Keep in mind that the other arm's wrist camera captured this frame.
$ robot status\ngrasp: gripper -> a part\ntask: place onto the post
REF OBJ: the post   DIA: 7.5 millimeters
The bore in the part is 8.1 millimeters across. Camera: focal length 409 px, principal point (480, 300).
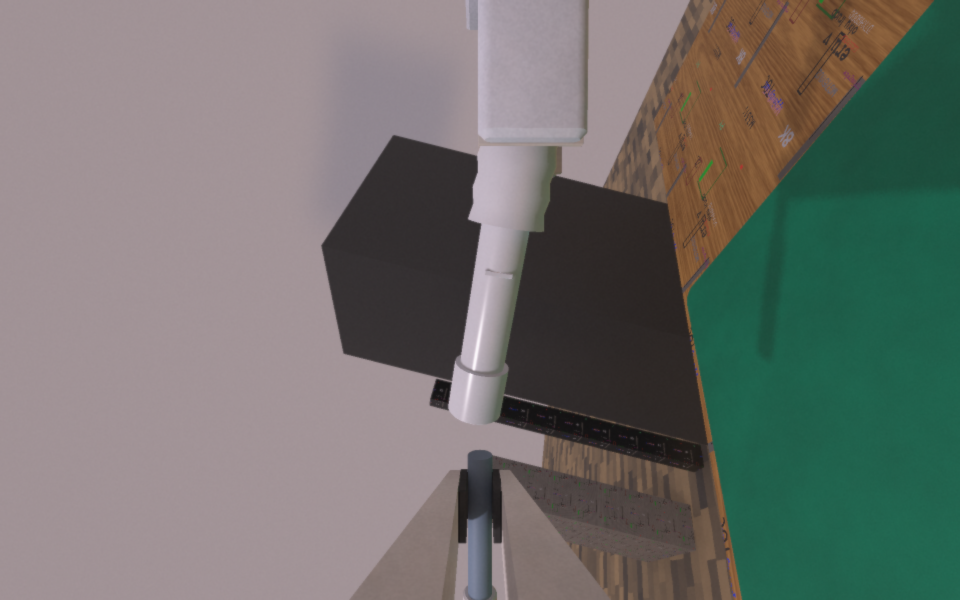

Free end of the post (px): (479, 454)
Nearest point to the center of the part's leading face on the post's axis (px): (479, 409)
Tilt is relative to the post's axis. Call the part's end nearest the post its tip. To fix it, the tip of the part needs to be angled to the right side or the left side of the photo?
It needs to be angled to the right side.
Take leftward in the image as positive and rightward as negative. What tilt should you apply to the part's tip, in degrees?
-9°
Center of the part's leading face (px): (474, 410)
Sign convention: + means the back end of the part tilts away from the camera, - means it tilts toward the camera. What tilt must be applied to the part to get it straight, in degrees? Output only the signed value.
+14
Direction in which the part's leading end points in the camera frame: [-0.15, 0.95, 0.27]
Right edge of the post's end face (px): (492, 454)
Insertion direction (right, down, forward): [0.00, 1.00, 0.04]
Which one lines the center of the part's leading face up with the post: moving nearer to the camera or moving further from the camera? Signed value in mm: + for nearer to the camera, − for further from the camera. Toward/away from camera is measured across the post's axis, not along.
-0.4
